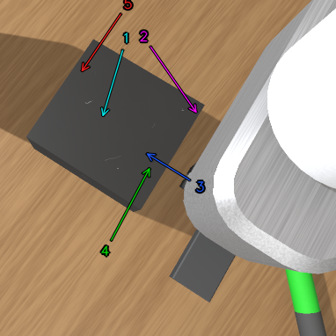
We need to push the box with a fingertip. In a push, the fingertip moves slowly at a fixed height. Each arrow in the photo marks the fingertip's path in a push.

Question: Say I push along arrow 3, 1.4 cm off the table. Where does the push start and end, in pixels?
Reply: From [189, 180] to [147, 153]

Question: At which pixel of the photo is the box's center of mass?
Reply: [113, 128]

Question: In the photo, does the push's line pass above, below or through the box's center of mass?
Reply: Through it

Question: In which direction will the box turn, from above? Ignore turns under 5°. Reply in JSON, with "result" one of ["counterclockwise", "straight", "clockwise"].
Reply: {"result": "straight"}
